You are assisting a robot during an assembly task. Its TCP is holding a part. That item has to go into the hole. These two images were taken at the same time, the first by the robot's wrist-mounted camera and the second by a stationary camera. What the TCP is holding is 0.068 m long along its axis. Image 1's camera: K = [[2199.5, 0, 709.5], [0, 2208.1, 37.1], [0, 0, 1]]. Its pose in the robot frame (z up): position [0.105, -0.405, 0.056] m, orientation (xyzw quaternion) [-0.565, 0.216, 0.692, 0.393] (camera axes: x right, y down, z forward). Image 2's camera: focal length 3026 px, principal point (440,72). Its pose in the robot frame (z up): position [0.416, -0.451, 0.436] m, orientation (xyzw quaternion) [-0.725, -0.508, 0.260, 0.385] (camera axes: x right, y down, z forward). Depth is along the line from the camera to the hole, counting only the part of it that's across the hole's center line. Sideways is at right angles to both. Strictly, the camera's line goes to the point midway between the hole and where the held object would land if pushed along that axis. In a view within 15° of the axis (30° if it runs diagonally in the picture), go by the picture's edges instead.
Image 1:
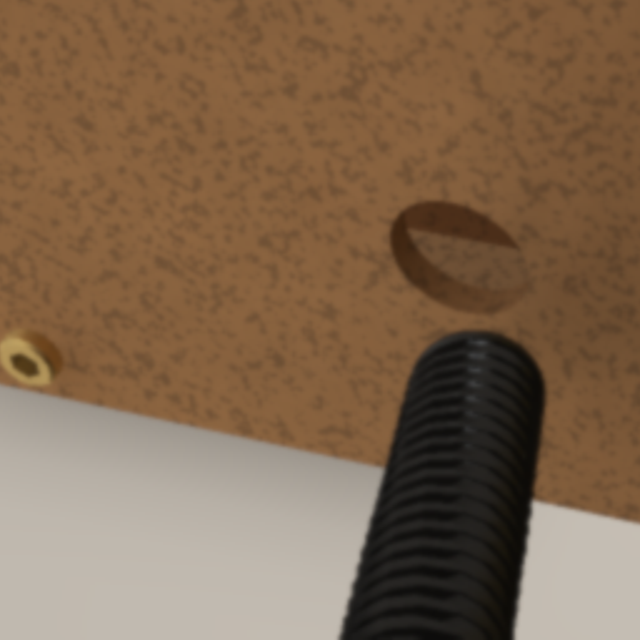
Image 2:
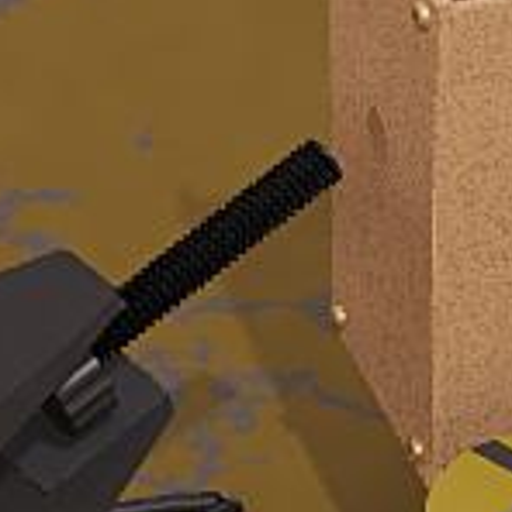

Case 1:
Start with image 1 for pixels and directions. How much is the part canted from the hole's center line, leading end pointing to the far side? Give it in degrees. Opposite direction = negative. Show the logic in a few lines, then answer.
If it were straight, the part would be seen about 52° from end-on
It's seen about 29° from end-on
Its tail end leans 52 - 29 = 23° to the near side, so its leading end points to the far side
So: 23
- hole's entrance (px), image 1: (458,258)
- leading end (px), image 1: (477,389)
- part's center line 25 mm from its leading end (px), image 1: (435,597)
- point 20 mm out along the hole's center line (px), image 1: (340,460)
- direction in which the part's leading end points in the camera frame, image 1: [0.00, -0.34, 0.94]
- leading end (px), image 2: (325,158)
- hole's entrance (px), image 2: (377,136)
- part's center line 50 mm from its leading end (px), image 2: (112,324)
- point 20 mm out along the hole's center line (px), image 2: (273,159)
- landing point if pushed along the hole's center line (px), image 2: (371,148)
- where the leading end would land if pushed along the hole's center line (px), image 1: (524,302)
